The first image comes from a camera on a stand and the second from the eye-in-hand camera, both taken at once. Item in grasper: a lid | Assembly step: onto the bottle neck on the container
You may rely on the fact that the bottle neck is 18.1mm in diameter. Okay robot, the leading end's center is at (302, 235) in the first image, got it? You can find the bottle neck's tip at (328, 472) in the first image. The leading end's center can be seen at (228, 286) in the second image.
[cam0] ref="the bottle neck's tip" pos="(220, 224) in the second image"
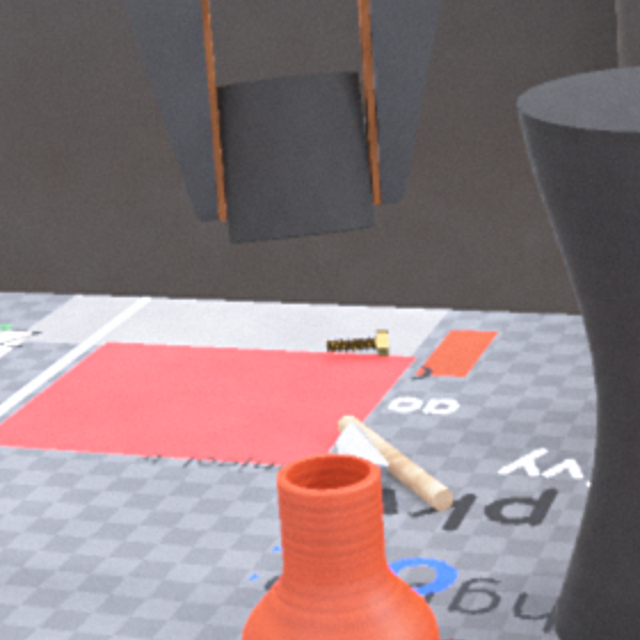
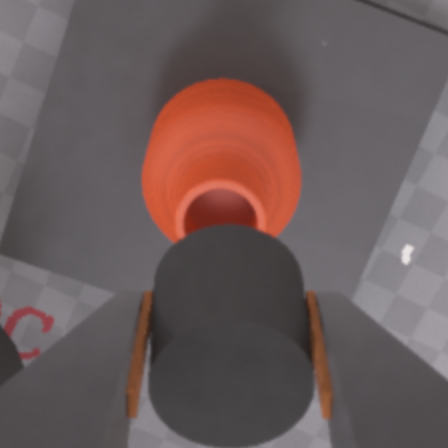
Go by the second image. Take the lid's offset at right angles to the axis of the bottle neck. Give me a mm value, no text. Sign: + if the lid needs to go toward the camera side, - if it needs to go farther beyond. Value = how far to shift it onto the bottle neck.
-3
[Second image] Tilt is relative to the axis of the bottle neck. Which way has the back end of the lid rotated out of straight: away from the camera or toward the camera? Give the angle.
Away from the camera, 15°
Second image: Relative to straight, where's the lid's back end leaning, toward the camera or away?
It's leaning away from the camera.
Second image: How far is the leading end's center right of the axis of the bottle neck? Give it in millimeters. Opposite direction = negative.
2
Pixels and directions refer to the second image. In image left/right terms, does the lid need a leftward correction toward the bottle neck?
Yes
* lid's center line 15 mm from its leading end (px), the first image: (292, 144)
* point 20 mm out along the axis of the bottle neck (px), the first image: (320, 363)
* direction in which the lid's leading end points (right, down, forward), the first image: [0.11, 0.99, 0.04]
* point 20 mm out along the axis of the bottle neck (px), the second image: (219, 257)
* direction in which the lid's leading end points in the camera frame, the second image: [-0.02, -0.61, 0.79]
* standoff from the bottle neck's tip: 44 mm
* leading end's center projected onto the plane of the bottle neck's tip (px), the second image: (228, 208)
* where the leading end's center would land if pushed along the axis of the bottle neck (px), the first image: (320, 480)
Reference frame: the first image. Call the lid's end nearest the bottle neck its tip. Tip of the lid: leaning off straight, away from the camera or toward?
Toward
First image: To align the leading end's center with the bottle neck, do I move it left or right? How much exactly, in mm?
right, 1 mm
